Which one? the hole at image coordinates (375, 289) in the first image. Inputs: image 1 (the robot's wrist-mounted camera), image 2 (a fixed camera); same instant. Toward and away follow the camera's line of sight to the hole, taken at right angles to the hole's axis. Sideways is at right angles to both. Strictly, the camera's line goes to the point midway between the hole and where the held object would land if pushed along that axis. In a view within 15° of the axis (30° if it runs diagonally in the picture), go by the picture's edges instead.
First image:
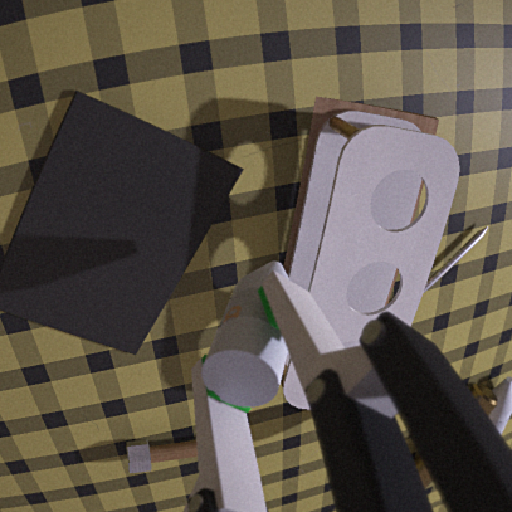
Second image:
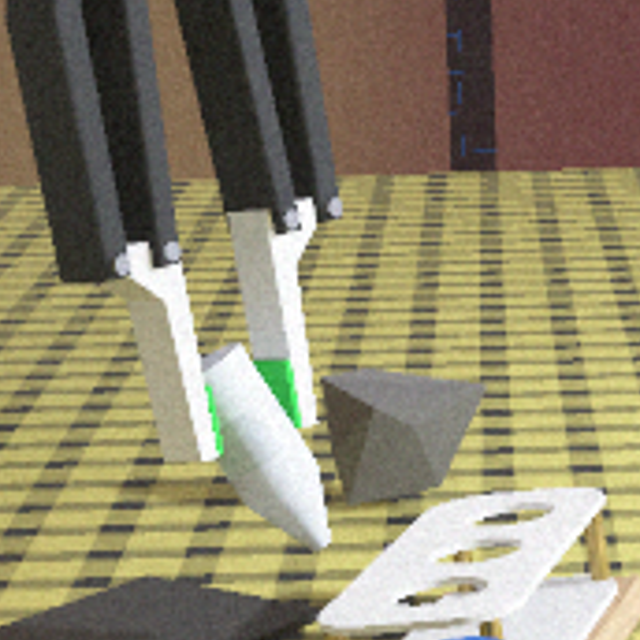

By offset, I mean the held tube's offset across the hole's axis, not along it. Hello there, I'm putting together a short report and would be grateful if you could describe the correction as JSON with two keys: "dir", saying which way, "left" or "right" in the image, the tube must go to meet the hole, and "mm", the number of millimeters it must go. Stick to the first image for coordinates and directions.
{"dir": "right", "mm": 25}
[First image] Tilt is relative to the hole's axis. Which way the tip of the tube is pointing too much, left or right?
It points too much to the right.
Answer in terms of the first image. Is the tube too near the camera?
Yes
